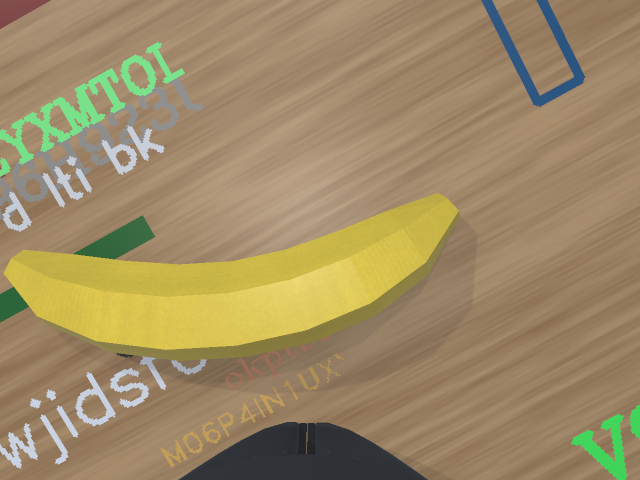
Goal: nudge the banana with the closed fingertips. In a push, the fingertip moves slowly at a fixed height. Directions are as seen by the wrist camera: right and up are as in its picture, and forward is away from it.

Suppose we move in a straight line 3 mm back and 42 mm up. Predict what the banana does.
It slides, and turns counterclockwise by about 20° (seen from above).

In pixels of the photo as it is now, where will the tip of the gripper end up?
[305, 283]

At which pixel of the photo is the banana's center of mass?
[237, 292]
